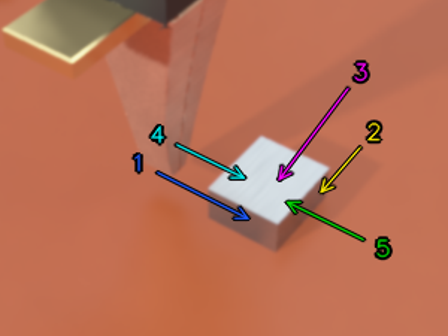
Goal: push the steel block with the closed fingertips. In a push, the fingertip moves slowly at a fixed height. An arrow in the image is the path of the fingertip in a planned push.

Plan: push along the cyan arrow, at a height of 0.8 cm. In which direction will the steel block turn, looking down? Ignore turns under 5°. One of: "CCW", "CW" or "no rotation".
no rotation
